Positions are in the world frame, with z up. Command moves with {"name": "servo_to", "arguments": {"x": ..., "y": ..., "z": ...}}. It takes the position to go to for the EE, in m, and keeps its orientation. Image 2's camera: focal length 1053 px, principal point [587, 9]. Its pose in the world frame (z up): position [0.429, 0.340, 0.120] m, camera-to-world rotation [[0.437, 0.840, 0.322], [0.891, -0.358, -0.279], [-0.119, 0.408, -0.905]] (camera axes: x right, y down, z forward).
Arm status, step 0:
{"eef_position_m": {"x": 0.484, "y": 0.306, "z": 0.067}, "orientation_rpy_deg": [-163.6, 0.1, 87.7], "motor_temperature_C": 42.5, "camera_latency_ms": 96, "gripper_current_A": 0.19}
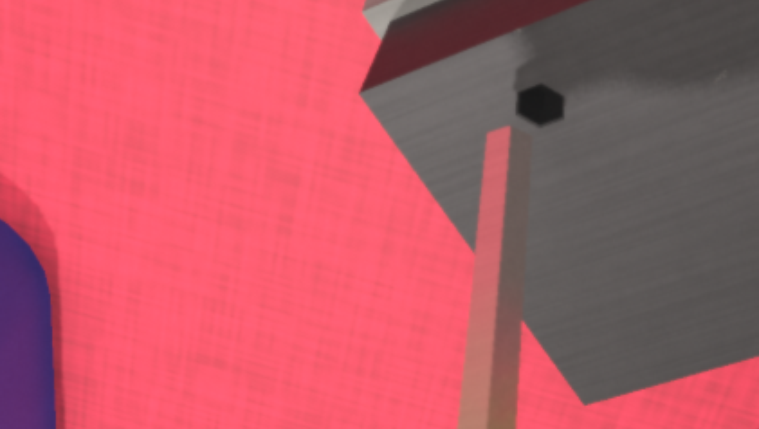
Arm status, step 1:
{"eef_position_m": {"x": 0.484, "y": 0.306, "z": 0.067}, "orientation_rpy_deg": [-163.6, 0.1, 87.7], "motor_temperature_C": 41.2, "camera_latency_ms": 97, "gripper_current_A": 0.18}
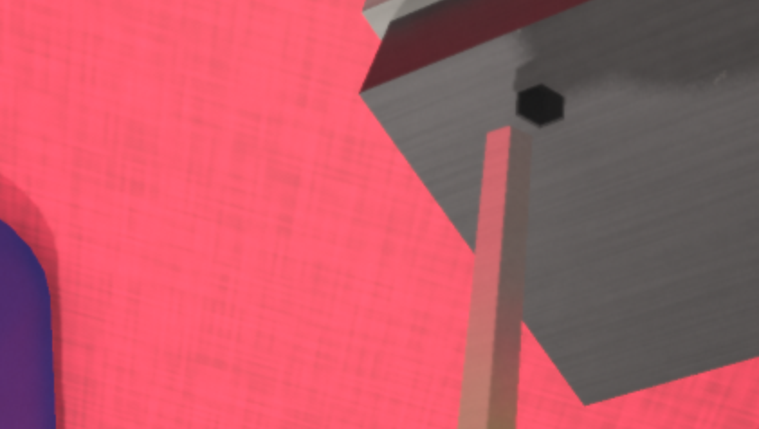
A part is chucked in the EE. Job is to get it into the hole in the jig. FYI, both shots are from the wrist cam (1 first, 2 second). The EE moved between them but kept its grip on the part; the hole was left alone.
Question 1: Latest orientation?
[-163.6, 0.1, 87.7]
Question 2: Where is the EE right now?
{"x": 0.484, "y": 0.306, "z": 0.067}
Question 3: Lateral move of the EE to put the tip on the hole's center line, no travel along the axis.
{"name": "servo_to", "arguments": {"x": 0.485, "y": 0.308, "z": 0.067}}
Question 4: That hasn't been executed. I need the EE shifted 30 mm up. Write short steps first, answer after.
Now at {"x": 0.484, "y": 0.306, "z": 0.067}
Move by {"x": 0.000, "y": 0.000, "z": 0.030}
x: 0.484 + 0.000 = 0.484
y: 0.306 + 0.000 = 0.306
z: 0.067 + 0.030 = 0.097
=> {"name": "servo_to", "arguments": {"x": 0.484, "y": 0.306, "z": 0.097}}
